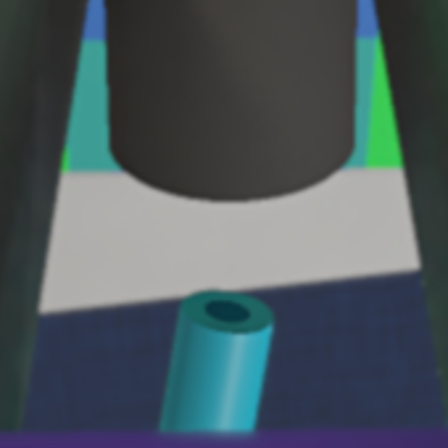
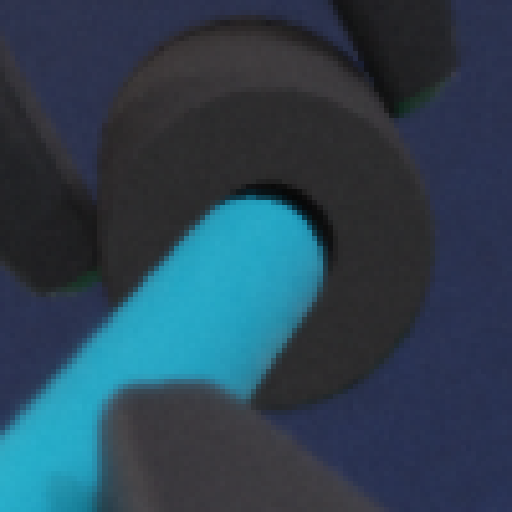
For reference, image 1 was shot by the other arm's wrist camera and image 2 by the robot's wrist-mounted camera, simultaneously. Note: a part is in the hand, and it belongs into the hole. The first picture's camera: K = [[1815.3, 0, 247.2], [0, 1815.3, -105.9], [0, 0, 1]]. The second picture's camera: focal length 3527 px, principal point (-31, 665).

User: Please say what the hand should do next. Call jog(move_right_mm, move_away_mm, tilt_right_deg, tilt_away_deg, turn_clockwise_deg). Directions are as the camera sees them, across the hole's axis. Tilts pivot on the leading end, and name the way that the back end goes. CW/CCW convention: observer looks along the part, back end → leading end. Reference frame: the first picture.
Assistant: jog(0.4, 1.8, 10, 5, 0)
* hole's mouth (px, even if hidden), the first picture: (232, 144)
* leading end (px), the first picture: (227, 311)
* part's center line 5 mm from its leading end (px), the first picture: (215, 375)
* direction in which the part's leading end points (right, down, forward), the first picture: [0.16, -0.96, -0.24]
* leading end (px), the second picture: (253, 267)
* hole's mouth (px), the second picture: (267, 249)
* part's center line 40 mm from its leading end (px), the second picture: (88, 474)
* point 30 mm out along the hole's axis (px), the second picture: (302, 382)
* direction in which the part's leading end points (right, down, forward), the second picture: [0.22, -0.29, 0.93]
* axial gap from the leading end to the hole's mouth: 11.9 mm
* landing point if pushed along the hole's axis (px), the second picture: (242, 222)
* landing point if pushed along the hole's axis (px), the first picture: (225, 157)
